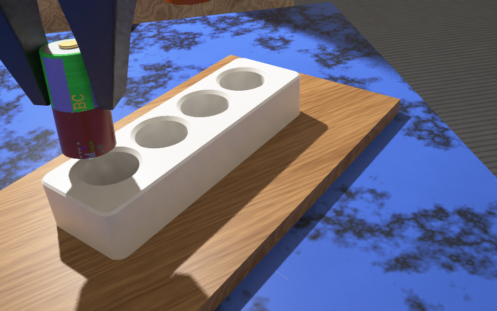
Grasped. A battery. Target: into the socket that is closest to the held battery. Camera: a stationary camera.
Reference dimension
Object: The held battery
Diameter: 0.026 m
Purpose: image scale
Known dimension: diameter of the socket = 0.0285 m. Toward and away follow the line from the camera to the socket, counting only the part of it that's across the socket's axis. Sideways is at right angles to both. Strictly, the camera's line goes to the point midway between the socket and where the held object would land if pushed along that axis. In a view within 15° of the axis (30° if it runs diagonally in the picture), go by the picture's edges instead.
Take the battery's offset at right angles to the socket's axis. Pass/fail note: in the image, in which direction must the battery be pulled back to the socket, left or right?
Right

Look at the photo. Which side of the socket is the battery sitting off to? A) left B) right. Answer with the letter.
A

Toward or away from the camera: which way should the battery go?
Toward the camera

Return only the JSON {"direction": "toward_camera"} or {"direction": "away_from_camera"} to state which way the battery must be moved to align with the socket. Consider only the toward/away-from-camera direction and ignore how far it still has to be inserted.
{"direction": "toward_camera"}

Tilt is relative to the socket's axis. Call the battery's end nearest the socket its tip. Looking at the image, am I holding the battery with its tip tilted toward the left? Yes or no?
Yes

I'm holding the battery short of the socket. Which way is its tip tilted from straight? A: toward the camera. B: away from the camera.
A

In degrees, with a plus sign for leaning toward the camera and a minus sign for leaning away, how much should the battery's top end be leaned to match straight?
+5°
